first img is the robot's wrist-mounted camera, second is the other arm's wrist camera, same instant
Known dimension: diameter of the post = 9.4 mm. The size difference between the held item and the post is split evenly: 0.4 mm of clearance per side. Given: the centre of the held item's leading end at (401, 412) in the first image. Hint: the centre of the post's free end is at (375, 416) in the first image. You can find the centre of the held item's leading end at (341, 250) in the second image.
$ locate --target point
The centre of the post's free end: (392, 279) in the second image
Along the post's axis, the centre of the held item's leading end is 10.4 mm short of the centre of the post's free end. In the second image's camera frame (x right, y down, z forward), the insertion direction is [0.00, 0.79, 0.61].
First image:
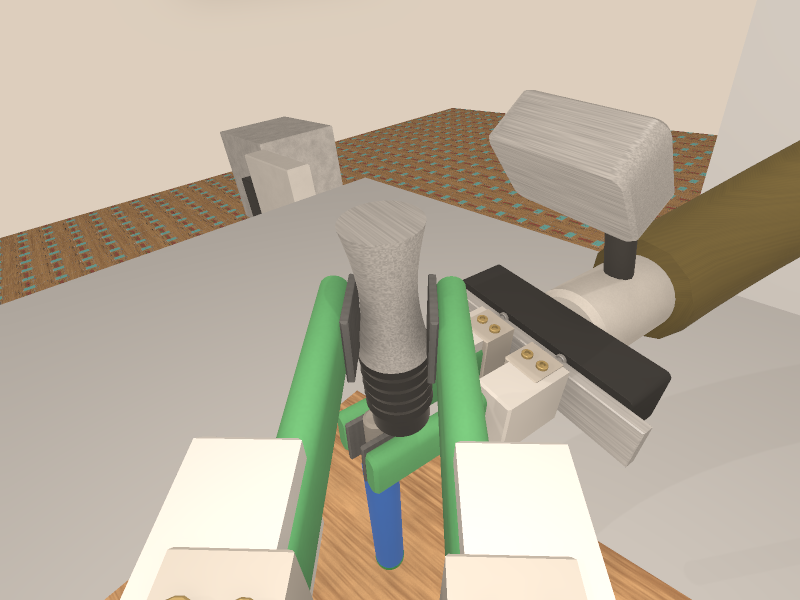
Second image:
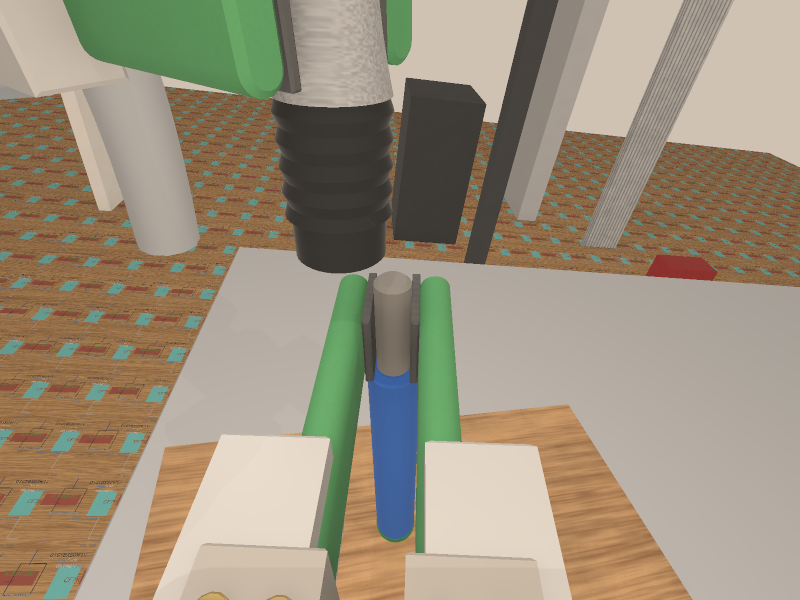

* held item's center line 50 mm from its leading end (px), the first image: (388, 296)
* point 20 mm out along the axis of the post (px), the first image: (371, 379)
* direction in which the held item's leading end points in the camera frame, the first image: [0.07, 0.78, 0.62]
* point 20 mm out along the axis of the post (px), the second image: (391, 201)
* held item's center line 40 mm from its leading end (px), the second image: (329, 36)
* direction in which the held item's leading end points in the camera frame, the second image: [-0.03, 0.81, 0.59]
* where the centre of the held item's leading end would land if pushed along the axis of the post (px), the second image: (345, 289)
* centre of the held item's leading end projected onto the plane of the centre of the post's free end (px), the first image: (402, 430)
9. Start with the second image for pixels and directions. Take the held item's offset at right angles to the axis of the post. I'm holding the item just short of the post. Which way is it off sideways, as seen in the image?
Left.
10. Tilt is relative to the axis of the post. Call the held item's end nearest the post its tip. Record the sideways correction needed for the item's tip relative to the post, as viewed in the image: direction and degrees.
Right, 2°
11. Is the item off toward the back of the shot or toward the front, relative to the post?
Toward the front
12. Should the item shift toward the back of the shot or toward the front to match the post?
Toward the back
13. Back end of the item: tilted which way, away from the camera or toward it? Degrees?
Away from the camera, 2°
